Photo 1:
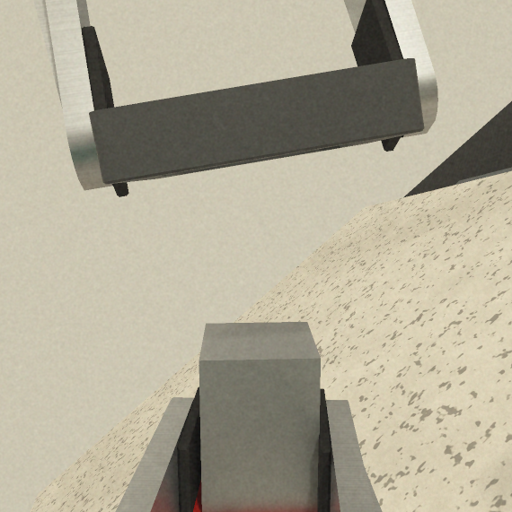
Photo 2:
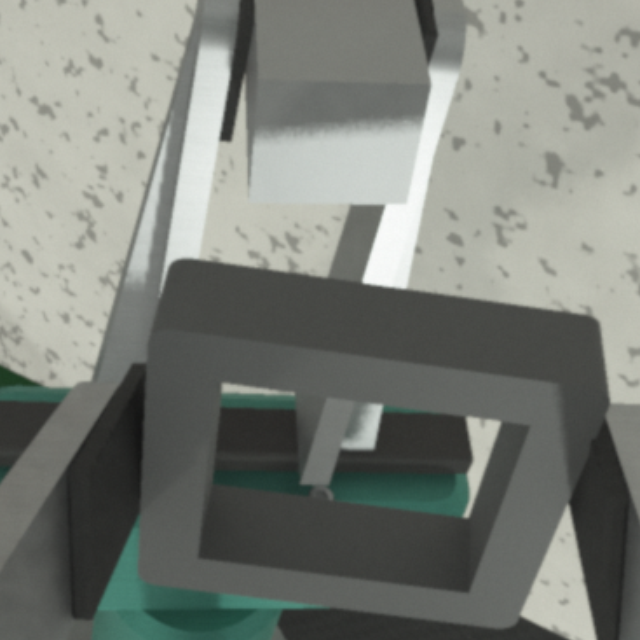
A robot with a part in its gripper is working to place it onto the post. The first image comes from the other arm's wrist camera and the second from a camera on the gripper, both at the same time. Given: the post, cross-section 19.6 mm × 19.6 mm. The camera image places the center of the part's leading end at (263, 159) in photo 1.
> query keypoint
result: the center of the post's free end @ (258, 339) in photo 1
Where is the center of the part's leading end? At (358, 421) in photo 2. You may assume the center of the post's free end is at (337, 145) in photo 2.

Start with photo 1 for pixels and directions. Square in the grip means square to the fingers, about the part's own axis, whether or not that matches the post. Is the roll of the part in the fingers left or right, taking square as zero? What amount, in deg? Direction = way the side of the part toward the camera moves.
8.5° left
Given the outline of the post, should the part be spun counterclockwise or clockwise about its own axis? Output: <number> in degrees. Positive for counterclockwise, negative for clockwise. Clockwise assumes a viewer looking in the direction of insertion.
1.3
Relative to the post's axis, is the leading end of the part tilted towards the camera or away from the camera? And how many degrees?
2.8° towards
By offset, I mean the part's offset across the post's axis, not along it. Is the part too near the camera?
Yes
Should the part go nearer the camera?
No
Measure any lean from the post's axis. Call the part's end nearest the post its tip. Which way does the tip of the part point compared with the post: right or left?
Right
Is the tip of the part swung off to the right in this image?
Yes.
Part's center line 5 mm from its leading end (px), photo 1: (257, 127)
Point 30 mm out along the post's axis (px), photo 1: (257, 168)
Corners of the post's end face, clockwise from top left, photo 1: (205, 323), (307, 321), (320, 358), (198, 360)
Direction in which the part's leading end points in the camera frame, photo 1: [0.17, 0.98, 0.12]
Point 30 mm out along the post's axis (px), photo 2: (361, 356)
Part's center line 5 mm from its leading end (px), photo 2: (355, 463)
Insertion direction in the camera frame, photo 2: [-0.11, -0.66, 0.74]
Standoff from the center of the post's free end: 31.8 mm
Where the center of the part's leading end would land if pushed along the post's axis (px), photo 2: (334, 195)
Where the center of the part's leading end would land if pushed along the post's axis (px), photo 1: (263, 356)
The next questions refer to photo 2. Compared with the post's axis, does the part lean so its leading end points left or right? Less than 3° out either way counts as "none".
Right
